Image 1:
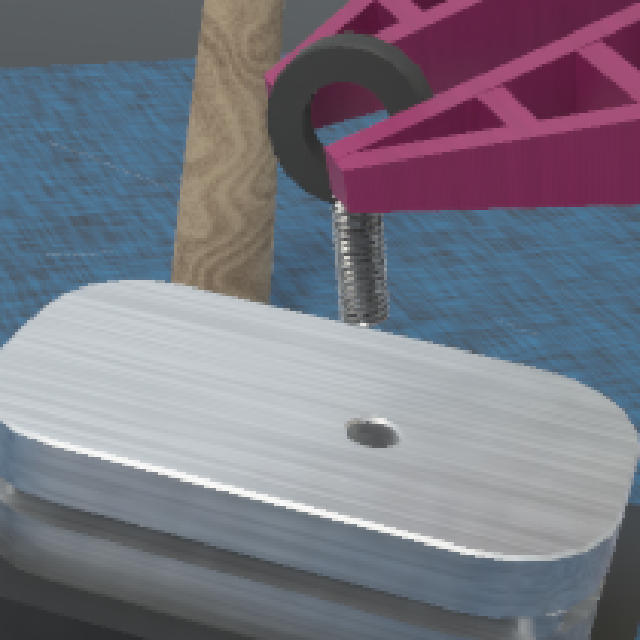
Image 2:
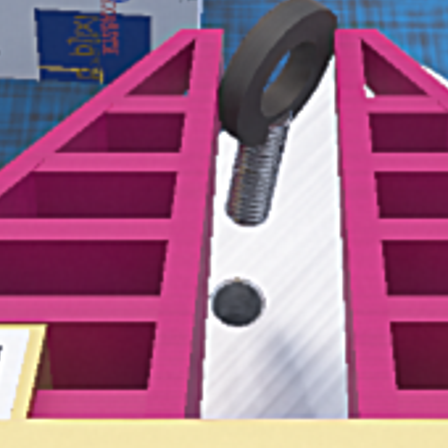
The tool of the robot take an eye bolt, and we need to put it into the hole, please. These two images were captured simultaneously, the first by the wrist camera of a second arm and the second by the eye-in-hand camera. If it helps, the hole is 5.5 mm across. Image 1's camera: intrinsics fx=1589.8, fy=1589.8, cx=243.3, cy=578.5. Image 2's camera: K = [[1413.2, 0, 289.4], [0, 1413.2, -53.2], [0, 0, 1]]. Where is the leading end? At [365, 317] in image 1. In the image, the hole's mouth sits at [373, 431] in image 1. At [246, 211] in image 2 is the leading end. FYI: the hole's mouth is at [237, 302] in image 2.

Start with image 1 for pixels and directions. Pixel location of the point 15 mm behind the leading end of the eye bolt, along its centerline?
[354, 172]
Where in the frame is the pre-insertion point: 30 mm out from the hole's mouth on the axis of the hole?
[415, 159]
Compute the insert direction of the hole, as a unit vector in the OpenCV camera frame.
[-0.08, 0.80, 0.60]
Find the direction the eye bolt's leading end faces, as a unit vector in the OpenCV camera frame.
[0.11, 0.82, 0.57]
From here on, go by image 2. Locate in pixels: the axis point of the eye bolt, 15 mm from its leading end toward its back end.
[269, 107]
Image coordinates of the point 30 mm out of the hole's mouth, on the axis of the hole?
[252, 140]
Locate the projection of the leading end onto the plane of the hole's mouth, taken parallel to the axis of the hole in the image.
[240, 280]
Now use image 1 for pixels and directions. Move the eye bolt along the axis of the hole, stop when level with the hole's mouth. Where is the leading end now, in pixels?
[348, 433]
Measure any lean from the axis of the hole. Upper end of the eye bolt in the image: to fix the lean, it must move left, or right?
right
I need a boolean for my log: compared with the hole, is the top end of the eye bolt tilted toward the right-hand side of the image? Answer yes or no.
no
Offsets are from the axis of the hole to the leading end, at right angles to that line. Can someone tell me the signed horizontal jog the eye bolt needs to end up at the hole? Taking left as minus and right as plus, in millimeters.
+2.6 mm
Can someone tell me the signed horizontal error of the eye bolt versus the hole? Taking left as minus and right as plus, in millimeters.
-2.6 mm
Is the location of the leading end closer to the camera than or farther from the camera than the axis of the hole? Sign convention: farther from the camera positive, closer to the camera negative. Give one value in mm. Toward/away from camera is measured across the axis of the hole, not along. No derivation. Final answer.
-1.1
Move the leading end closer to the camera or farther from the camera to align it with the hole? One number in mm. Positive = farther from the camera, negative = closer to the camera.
1.1
